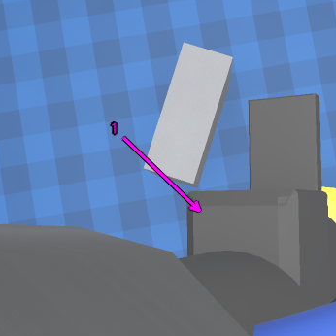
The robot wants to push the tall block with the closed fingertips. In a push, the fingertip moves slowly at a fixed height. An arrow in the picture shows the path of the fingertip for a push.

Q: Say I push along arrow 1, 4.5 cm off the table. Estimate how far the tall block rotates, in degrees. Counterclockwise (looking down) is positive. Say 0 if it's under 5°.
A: 35
